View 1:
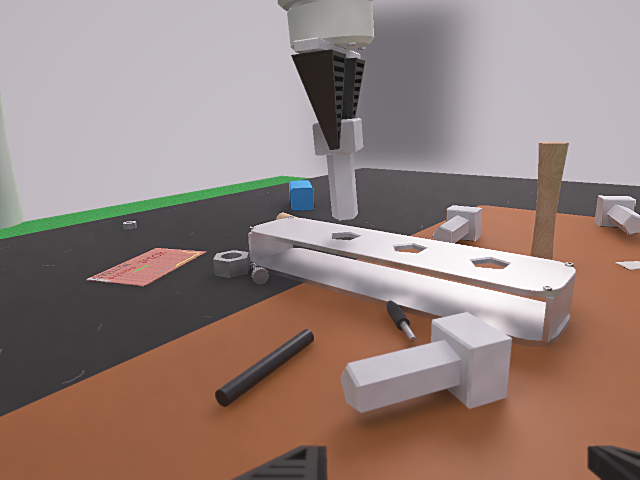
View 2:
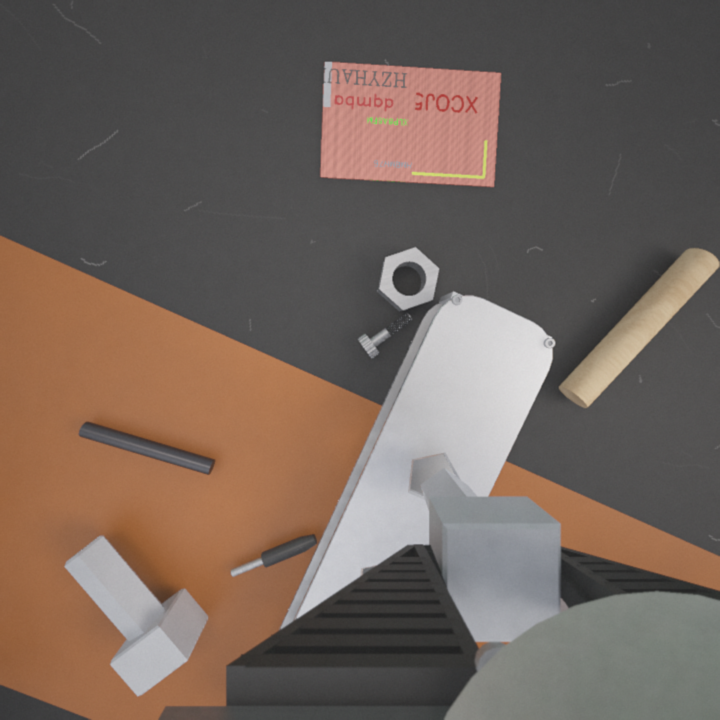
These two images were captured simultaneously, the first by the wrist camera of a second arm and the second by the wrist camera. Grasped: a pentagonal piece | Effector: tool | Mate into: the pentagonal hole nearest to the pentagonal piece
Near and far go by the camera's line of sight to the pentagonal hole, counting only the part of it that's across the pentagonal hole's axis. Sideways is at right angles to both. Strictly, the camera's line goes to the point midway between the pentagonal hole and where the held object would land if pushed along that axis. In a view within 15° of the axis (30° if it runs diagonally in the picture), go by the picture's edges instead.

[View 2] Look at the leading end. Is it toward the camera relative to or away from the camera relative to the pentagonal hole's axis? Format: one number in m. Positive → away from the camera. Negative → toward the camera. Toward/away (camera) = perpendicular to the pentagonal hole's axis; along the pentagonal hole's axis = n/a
0.0013
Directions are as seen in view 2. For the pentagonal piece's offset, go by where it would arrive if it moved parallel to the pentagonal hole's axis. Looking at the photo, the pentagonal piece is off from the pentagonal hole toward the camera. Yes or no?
No
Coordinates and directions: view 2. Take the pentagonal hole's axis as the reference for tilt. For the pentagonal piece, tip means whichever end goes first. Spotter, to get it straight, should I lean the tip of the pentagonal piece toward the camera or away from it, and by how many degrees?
Toward the camera, 4°
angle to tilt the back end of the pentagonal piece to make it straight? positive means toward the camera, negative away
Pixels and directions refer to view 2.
-4°
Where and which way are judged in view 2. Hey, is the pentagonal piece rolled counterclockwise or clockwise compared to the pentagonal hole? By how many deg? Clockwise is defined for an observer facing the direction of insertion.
24° counterclockwise
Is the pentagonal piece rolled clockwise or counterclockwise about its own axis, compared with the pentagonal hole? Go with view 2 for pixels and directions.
Counterclockwise
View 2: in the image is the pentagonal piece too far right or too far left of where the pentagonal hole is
too far right
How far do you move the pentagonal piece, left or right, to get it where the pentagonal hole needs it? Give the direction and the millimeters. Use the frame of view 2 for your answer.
0.8 mm left
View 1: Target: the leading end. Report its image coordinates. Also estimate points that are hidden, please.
(345, 217)
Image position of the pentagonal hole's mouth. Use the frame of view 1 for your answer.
(344, 235)
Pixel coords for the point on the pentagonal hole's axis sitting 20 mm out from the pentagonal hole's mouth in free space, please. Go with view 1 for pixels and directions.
(344, 209)
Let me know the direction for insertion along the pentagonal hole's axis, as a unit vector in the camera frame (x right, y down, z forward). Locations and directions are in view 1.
[0.03, 0.96, 0.27]
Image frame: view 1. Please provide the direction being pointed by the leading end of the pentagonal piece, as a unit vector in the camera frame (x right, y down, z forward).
[0.10, 0.95, 0.28]
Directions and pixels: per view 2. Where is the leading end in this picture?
(443, 491)
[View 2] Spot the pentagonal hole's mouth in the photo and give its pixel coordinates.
(433, 478)
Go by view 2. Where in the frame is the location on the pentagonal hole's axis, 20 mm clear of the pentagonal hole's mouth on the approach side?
(443, 496)
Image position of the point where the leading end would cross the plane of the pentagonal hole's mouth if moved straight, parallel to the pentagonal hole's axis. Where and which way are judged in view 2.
(436, 479)
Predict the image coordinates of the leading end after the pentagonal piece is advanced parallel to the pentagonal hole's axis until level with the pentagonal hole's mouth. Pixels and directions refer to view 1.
(345, 235)
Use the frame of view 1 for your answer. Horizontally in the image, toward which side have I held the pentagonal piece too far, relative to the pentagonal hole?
The right.
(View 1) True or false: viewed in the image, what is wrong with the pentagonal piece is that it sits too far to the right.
True
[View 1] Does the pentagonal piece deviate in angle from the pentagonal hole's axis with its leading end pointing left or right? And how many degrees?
4° right
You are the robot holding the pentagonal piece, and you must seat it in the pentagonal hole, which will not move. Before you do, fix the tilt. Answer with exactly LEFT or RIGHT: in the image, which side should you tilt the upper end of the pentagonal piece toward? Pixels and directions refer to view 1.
RIGHT
